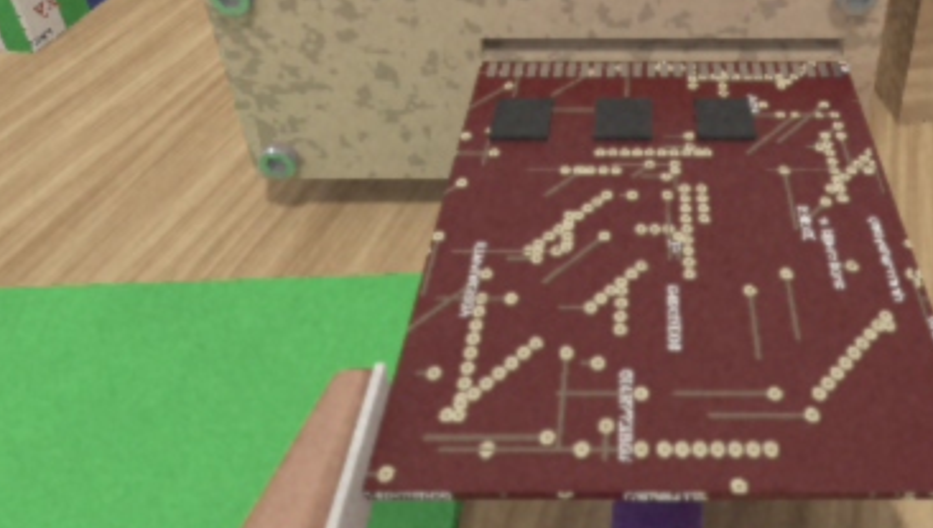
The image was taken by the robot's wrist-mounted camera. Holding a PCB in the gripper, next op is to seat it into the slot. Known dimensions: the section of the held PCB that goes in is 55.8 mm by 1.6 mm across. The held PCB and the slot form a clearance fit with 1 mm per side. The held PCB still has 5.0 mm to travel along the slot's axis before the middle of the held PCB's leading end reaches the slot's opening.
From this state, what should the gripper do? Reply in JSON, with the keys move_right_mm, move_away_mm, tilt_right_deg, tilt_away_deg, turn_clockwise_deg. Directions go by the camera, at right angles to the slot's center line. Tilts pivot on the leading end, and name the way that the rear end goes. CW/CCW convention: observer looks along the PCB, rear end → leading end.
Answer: {"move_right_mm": 0.0, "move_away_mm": 0.4, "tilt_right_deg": 0, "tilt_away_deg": 0, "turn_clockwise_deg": 0}
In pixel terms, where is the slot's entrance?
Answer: (662, 47)
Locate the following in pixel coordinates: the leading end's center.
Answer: (663, 64)
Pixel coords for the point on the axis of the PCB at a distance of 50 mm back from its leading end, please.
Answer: (674, 362)
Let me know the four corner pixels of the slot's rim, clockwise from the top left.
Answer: (479, 38), (845, 38), (843, 57), (482, 56)
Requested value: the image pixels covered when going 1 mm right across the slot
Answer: 6.3
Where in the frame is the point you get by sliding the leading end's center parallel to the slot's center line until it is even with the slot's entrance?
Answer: (662, 45)
